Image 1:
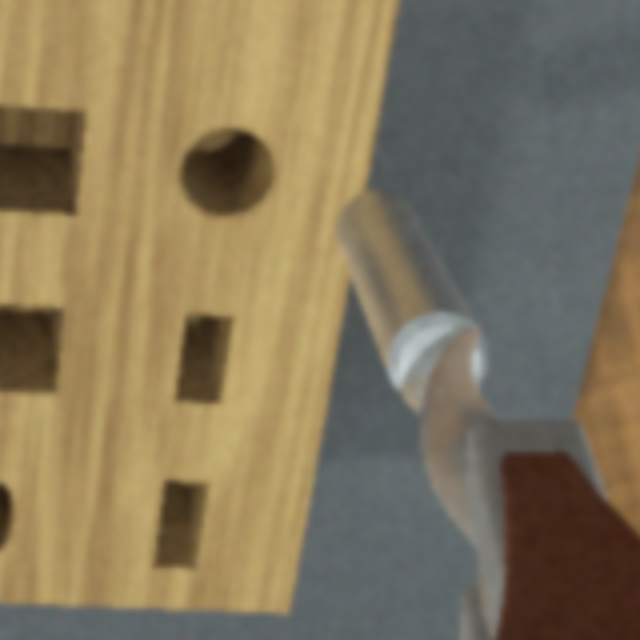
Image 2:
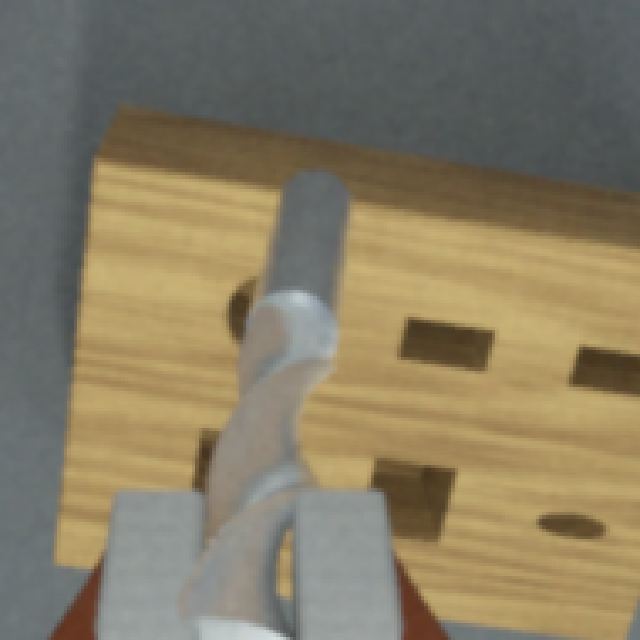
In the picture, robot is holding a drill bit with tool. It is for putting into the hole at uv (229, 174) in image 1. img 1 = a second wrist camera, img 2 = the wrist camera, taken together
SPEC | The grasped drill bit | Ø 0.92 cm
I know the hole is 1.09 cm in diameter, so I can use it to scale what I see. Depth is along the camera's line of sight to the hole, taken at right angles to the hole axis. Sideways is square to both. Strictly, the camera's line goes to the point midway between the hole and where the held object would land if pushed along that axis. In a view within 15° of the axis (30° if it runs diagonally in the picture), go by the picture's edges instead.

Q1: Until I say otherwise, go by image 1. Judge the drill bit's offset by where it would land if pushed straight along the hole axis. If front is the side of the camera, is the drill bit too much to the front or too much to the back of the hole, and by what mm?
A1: Too much to the back, 11.3 mm.
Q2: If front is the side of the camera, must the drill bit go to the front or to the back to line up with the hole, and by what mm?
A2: To the front, 11.3 mm.
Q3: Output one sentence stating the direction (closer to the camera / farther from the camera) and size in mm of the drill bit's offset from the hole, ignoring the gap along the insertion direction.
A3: The drill bit is 11.3 mm farther from the camera.
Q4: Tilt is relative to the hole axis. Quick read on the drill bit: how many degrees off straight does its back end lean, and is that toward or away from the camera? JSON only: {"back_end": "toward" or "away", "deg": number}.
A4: {"back_end": "toward", "deg": 7}
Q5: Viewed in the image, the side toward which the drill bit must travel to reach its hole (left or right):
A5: Left
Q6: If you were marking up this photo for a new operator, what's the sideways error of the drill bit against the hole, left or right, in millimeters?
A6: Right, 12.7 mm
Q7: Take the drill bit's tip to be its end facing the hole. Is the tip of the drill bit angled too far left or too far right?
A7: Too far right
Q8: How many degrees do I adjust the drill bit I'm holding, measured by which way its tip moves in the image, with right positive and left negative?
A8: -2°
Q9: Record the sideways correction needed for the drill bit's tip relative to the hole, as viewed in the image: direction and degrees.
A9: Left, 2°
